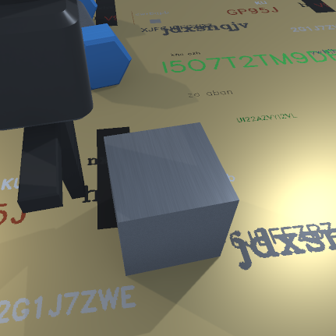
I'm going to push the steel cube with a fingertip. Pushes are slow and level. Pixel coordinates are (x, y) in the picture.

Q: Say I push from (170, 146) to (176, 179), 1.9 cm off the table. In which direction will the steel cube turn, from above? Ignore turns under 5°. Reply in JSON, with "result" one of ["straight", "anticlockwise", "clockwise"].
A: {"result": "clockwise"}
